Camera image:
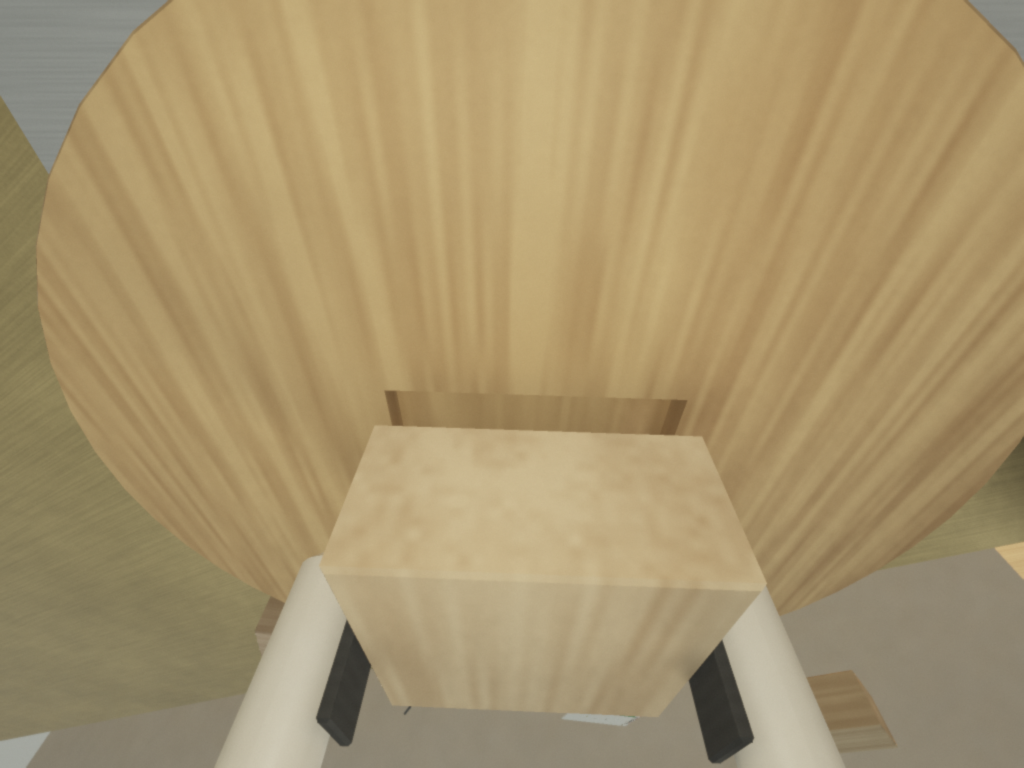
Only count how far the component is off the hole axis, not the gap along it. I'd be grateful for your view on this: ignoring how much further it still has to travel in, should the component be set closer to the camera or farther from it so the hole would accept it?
farther
